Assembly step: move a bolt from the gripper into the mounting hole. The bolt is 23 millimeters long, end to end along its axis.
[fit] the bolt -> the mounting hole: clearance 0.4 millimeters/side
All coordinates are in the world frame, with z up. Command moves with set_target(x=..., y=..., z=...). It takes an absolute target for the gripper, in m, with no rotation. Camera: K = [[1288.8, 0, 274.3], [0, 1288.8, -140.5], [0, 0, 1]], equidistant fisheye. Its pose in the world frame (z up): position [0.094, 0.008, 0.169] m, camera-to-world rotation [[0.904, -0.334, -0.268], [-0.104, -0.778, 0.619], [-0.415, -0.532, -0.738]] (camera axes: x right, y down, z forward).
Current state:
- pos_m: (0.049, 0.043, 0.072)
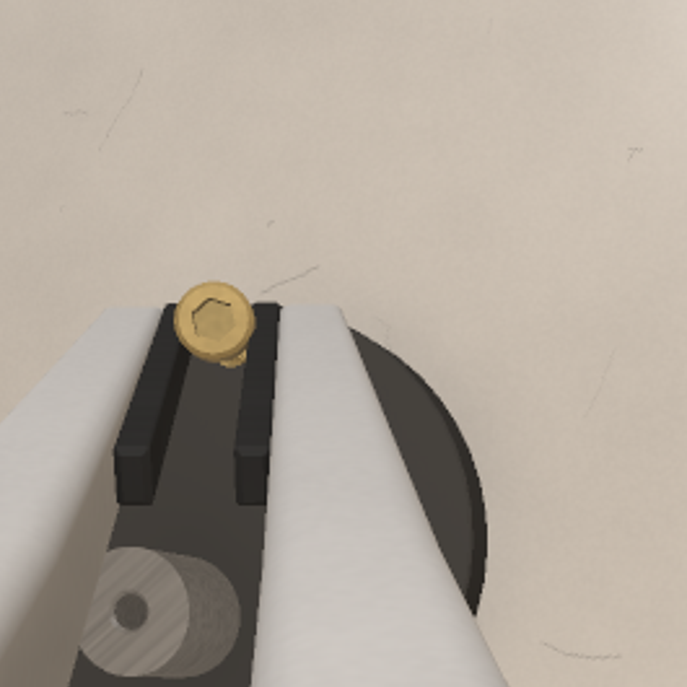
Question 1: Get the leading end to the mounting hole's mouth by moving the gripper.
set_target(x=0.013, y=0.023, z=0.033)
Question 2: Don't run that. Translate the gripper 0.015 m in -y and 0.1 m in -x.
set_target(x=-0.051, y=0.028, z=0.072)
